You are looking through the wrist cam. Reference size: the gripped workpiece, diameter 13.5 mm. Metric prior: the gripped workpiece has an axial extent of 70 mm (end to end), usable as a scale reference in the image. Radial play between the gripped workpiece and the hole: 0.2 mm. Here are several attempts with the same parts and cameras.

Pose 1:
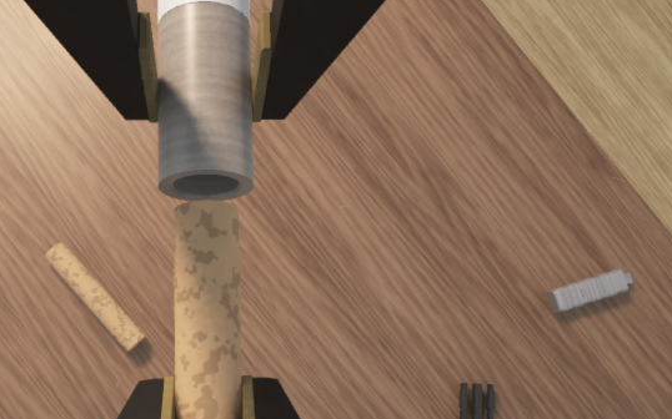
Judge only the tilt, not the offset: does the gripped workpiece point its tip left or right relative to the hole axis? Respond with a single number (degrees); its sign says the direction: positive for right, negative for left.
0
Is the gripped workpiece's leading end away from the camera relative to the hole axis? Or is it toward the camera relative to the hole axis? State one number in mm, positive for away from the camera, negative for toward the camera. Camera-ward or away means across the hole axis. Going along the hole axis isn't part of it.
0.0
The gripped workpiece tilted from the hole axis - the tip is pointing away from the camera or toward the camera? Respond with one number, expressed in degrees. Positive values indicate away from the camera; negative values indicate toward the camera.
0
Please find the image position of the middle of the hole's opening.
(206, 186)
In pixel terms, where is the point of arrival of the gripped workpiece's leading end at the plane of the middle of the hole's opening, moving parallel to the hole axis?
(206, 186)
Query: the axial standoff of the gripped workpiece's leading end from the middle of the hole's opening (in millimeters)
5.2

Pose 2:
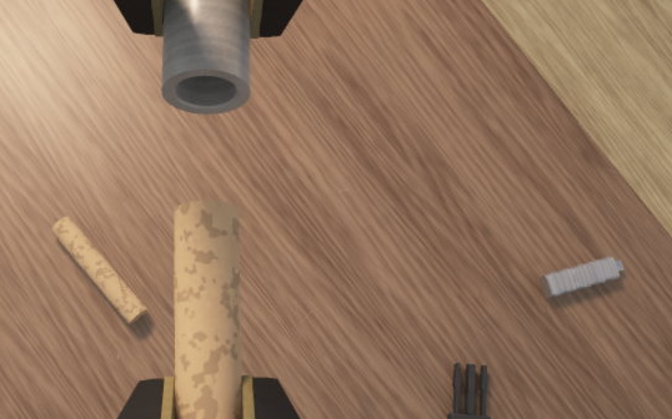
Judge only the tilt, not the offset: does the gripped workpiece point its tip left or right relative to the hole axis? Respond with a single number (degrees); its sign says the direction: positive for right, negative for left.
-1
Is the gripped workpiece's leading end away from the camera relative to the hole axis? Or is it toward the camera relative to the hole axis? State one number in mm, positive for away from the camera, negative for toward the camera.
-6.2
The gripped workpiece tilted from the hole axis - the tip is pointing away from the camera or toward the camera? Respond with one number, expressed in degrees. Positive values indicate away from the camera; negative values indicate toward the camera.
-2
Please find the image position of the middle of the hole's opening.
(205, 93)
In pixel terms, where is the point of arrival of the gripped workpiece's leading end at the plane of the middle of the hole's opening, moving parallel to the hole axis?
(208, 79)
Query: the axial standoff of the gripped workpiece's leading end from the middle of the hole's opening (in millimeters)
30.2

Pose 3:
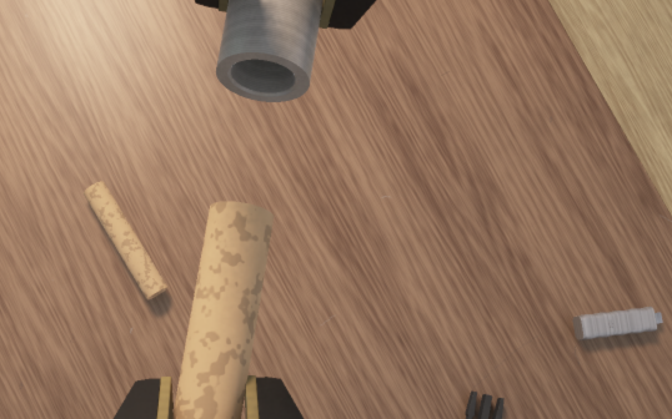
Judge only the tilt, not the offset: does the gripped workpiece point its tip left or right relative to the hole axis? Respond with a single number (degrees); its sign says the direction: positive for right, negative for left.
0
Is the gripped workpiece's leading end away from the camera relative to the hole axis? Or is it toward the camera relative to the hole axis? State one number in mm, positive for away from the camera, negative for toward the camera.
2.0
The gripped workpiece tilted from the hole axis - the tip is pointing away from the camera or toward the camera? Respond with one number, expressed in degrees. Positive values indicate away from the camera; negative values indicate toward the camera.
-2
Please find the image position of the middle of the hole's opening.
(262, 78)
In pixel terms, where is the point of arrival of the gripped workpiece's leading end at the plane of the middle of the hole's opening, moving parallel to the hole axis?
(263, 83)
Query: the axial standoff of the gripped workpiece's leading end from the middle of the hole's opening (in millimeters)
29.3

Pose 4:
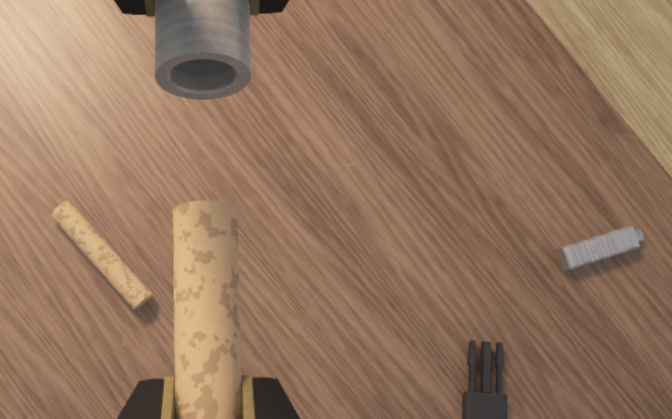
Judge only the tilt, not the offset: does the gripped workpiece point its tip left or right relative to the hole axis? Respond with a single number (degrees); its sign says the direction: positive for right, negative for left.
0
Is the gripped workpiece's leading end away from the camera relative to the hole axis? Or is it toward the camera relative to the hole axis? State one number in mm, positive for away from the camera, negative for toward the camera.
4.3
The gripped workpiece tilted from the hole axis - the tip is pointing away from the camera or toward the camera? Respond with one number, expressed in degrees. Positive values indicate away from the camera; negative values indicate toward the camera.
1
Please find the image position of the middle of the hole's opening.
(203, 77)
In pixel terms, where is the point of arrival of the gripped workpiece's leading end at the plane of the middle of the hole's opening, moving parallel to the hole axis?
(203, 87)
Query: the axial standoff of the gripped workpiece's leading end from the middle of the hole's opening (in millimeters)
27.7

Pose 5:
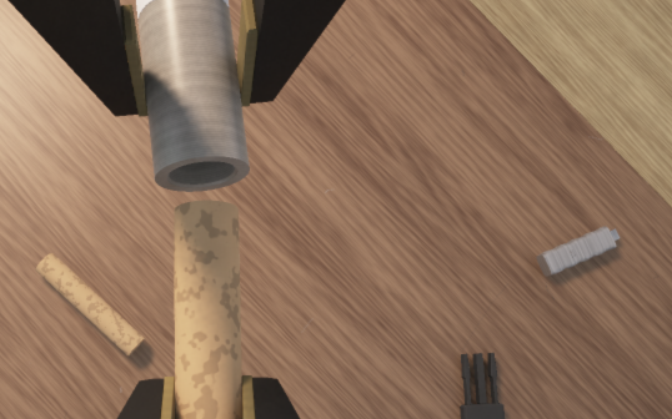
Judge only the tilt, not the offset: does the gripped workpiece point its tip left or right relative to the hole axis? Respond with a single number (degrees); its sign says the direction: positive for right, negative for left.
6
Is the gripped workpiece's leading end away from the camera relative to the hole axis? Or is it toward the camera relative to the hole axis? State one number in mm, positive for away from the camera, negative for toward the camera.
0.2
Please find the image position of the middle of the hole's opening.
(202, 175)
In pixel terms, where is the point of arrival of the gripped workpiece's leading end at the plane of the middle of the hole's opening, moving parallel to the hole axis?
(202, 175)
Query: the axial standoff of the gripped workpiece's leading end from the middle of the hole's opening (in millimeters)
7.7

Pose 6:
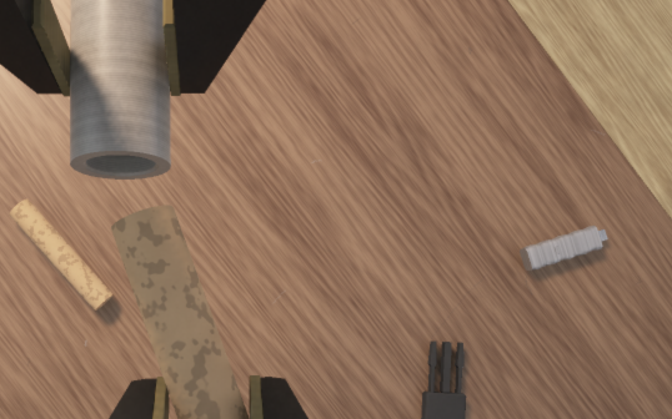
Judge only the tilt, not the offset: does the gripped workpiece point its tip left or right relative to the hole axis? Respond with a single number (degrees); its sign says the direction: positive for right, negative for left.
-19
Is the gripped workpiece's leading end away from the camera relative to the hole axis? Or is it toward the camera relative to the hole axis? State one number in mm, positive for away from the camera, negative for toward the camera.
1.9
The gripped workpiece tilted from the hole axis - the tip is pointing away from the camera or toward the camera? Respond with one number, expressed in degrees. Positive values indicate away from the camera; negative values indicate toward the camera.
2
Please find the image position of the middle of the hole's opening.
(120, 166)
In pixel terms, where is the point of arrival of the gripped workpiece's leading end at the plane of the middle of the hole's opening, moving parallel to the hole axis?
(142, 169)
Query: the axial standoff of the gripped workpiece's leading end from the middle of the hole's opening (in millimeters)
10.3

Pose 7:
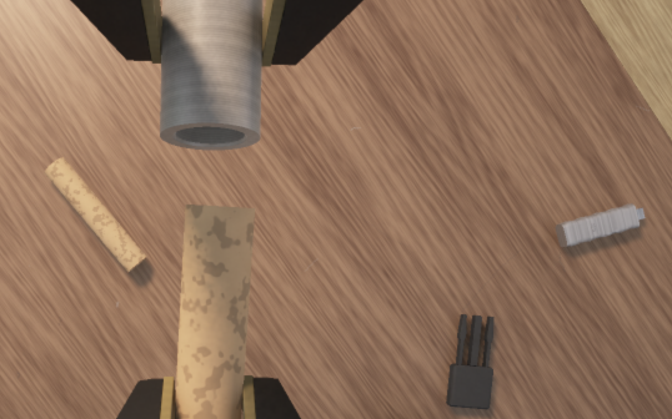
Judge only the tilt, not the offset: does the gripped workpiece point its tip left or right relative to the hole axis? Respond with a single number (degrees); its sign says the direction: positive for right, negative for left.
2
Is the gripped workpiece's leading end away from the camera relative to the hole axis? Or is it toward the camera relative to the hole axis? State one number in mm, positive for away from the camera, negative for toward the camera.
-4.8
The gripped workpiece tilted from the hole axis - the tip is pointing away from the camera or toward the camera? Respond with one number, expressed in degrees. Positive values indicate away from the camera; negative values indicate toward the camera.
-9
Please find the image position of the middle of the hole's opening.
(210, 137)
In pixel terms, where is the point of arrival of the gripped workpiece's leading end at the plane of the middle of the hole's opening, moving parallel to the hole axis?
(221, 131)
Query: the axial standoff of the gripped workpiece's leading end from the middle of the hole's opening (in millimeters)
14.7
